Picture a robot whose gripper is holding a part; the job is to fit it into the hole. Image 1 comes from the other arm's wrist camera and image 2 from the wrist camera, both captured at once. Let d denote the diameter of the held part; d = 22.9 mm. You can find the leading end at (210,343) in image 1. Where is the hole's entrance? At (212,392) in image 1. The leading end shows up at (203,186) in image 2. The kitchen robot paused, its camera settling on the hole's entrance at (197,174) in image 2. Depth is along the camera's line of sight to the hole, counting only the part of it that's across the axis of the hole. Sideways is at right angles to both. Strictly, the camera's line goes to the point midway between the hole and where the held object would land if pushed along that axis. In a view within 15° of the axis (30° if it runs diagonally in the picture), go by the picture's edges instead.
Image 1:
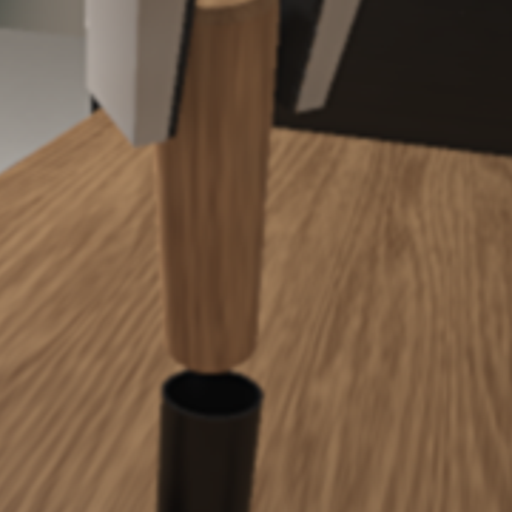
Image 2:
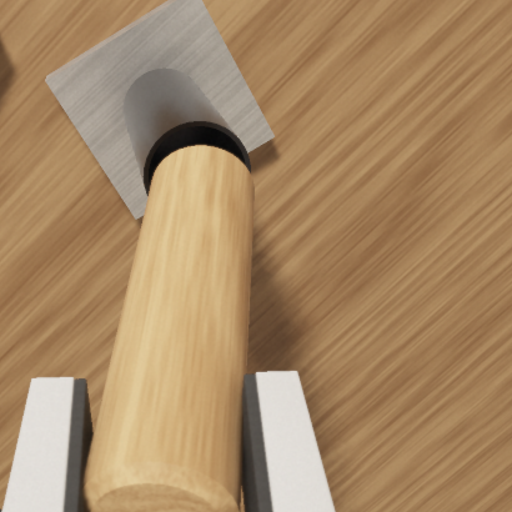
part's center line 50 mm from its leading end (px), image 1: (211,169)
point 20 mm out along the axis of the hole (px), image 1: (218,319)
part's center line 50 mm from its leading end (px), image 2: (182,339)
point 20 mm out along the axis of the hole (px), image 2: (211,202)
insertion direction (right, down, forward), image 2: [-0.14, -0.40, 0.90]
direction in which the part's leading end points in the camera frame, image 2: [0.09, -0.62, 0.78]
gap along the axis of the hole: 13 mm
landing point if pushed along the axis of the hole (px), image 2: (194,169)
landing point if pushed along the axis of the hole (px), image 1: (207,390)
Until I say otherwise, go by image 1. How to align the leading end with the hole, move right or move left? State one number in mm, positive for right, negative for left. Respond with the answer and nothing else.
+1
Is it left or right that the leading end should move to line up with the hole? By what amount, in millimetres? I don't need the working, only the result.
right, 1 mm
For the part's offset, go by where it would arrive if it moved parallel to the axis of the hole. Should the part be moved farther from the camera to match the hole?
No
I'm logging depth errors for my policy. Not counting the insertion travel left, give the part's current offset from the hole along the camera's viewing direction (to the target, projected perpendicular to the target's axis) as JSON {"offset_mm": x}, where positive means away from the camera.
{"offset_mm": 1}
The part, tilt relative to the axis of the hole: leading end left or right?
right
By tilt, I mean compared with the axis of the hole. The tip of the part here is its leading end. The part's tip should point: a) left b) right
a
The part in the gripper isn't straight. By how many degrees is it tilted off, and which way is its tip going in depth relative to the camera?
19°, tip away from the camera
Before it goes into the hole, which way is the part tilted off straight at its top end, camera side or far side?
Camera side
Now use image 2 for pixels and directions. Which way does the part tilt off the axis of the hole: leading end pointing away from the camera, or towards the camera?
towards
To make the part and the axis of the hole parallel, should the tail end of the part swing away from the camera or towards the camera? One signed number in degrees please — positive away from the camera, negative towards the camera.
-8
